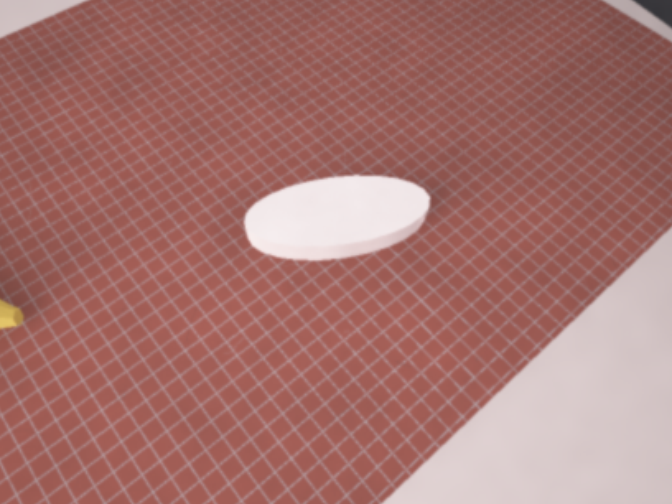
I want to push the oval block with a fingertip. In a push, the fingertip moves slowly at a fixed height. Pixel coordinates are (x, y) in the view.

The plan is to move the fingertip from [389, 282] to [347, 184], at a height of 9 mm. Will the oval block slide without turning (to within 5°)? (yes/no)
no
